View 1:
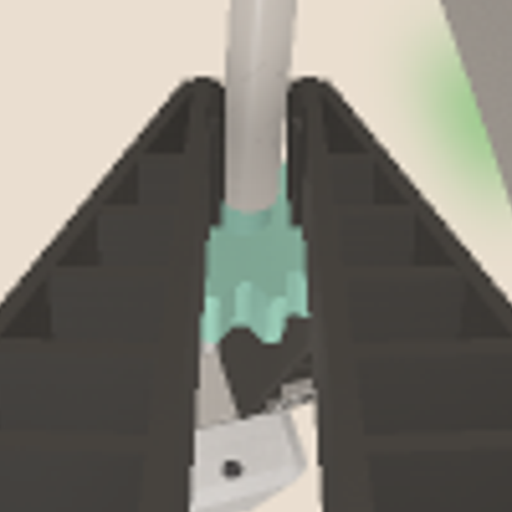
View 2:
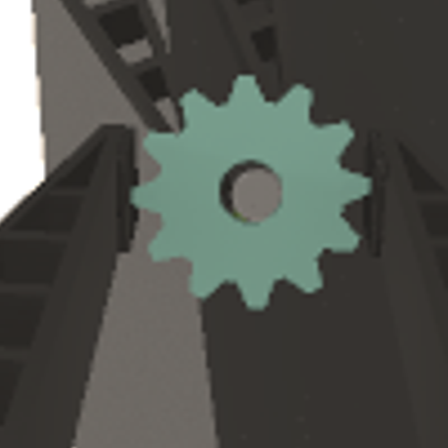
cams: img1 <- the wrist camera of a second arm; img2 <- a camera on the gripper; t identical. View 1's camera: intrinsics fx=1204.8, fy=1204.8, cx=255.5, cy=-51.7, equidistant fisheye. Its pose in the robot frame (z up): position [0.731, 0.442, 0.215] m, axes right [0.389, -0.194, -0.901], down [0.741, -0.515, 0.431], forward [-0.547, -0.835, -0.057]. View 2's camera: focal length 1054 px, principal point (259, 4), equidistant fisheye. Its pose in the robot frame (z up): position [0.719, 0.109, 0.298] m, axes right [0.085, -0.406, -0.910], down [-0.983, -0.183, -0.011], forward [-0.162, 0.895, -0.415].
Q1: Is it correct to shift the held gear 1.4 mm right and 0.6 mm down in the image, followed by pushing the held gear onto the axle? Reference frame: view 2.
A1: Yes. It's already straight, so go ahead.
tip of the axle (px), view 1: (247, 195)
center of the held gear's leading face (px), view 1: (239, 212)
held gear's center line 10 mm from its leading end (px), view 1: (236, 256)
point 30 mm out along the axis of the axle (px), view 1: (236, 322)
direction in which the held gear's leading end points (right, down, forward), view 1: [0.07, -0.86, -0.50]
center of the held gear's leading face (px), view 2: (250, 192)
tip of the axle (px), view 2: (258, 195)
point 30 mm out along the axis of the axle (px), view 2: (260, 195)
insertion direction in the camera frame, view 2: [-0.01, 0.18, 0.98]
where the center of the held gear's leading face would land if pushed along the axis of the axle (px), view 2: (250, 192)
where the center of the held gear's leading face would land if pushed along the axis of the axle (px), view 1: (240, 199)
